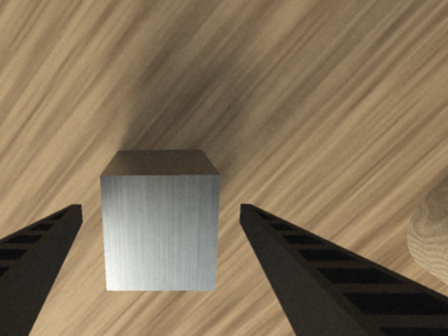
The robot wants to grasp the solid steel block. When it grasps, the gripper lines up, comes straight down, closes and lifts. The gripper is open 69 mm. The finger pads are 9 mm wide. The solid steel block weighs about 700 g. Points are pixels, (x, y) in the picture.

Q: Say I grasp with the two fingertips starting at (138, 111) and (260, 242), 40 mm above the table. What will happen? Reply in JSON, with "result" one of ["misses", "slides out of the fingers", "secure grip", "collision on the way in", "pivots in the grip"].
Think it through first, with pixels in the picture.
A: Way in: clear.
The fingers overlap it by 6 mm from their tips.
They meet a corner or a slope.
That's too steep for friction to hold.
Answer: {"result": "slides out of the fingers"}
